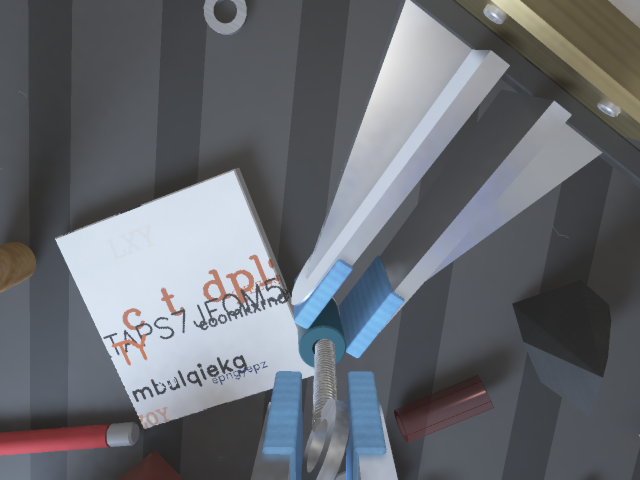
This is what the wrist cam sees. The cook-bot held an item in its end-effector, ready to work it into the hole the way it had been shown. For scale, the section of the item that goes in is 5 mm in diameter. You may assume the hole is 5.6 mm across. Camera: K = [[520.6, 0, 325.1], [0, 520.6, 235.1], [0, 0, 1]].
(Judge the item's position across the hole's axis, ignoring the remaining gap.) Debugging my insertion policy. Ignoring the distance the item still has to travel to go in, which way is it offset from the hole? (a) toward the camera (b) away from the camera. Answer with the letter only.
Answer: a
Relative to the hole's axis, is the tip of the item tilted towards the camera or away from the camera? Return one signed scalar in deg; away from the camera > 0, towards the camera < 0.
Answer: 1
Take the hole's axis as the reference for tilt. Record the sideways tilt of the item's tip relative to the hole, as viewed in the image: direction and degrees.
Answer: Right, 4°
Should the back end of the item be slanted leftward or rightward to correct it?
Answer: It should be slanted rightward.
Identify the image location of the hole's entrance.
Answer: [322, 348]
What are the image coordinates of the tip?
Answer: [325, 347]
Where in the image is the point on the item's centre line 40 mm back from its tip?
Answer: [324, 458]
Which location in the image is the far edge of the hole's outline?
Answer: [323, 357]
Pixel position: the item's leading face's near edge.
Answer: [323, 338]
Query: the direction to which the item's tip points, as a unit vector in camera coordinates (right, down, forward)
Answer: [0.00, -0.27, 0.96]
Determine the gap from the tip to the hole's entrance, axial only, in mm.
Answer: 10 mm
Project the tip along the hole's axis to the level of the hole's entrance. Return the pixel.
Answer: [322, 328]
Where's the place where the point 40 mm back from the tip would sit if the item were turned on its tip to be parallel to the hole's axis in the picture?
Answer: [342, 459]
